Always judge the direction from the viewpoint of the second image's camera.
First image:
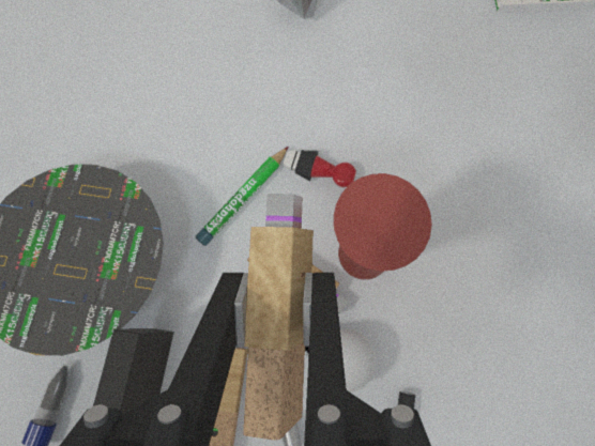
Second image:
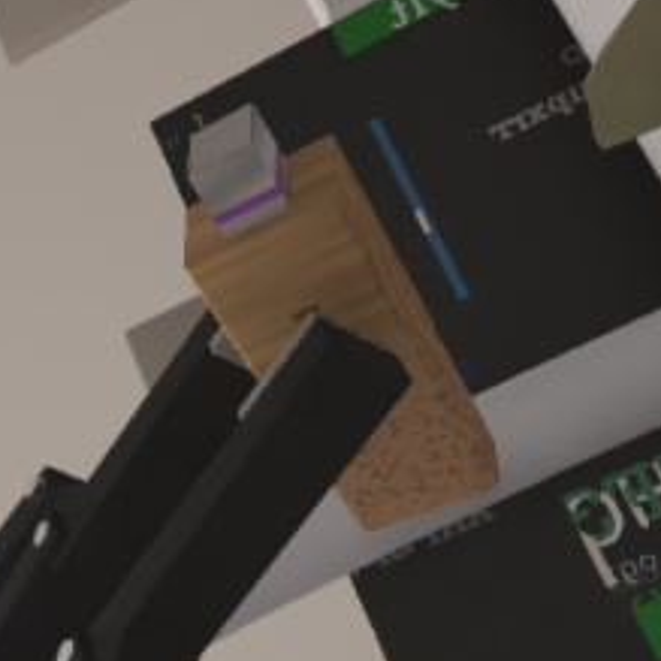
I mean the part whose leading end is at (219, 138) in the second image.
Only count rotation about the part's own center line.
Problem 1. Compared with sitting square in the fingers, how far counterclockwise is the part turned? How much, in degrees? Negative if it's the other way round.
-16
